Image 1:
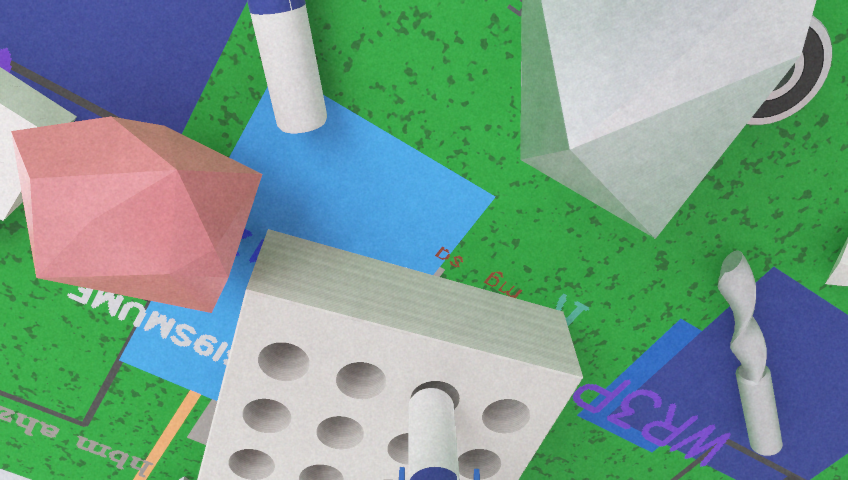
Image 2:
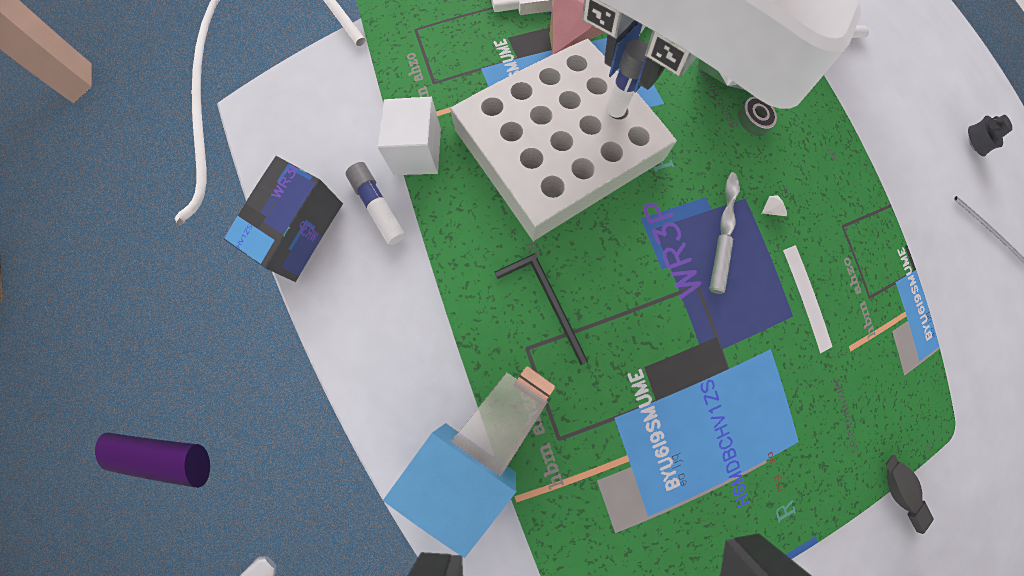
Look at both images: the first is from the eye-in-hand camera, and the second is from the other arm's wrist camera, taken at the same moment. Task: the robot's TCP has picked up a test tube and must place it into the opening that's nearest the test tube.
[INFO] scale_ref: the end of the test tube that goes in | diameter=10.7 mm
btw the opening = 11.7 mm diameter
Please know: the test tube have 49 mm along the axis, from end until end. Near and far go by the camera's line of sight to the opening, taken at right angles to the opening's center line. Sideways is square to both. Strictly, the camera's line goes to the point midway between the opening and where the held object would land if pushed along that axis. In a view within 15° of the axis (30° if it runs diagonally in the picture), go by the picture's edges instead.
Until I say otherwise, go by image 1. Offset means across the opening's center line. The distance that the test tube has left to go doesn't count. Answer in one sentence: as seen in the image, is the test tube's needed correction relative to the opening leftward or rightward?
Its needed correction is rightward.
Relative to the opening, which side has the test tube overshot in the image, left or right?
Left
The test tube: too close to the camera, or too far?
Too far
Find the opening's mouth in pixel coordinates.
(435, 399)
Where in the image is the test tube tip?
(430, 403)
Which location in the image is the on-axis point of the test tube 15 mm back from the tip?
(432, 451)
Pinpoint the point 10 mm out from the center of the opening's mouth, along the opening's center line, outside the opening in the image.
(436, 431)
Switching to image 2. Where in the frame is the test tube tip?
(615, 109)
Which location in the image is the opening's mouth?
(617, 110)
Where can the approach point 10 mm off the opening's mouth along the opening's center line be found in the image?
(621, 100)
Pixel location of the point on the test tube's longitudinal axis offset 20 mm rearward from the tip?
(624, 88)
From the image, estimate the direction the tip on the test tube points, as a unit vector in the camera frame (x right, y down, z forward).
[-0.04, 0.21, 0.98]
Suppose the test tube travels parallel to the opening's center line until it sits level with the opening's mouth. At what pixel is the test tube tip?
(615, 110)
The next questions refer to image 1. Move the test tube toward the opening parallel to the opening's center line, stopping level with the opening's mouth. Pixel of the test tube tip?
(430, 402)
